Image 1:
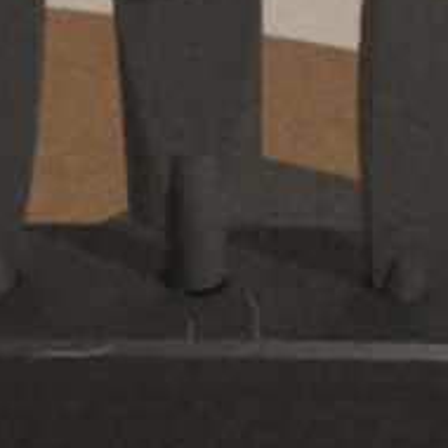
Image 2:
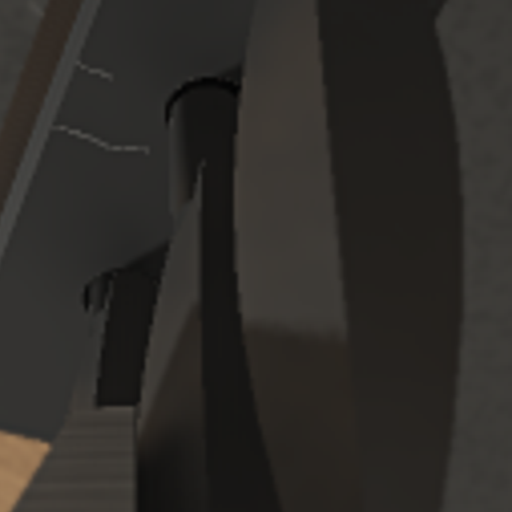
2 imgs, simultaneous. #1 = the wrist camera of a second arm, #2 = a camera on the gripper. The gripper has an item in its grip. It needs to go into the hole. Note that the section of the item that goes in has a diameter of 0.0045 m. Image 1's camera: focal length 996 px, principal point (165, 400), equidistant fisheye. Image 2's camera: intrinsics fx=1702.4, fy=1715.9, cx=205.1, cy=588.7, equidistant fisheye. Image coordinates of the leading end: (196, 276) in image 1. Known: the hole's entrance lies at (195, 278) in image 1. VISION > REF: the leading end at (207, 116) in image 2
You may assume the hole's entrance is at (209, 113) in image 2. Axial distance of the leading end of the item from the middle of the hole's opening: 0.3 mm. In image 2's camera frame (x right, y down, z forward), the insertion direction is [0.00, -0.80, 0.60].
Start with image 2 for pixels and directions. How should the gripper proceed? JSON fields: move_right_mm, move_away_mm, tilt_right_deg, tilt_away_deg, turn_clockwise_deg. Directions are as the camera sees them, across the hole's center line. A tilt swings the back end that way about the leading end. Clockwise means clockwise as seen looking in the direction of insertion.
{"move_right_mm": 0.1, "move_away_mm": 0.0, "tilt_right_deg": -2, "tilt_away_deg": 4, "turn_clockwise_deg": 0}
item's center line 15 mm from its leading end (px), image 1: (189, 95)
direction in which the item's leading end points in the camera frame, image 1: [0.05, 0.79, 0.61]
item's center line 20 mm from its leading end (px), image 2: (219, 333)
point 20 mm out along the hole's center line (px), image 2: (210, 348)
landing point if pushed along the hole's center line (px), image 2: (207, 113)
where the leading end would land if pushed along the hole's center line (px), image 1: (196, 279)
